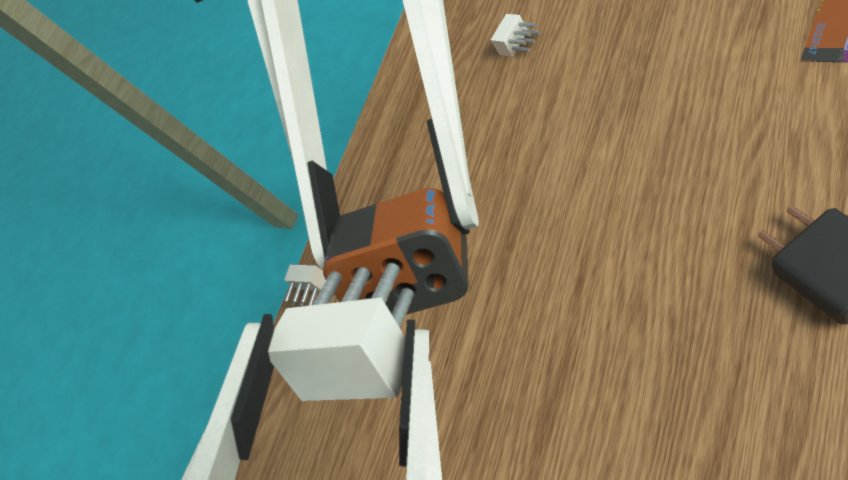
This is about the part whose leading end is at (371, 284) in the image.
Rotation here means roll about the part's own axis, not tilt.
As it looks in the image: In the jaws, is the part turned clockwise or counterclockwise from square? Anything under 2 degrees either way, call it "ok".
counterclockwise

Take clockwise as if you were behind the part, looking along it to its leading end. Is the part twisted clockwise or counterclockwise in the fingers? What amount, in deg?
counterclockwise, 26 degrees

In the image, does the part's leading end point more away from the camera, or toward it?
away
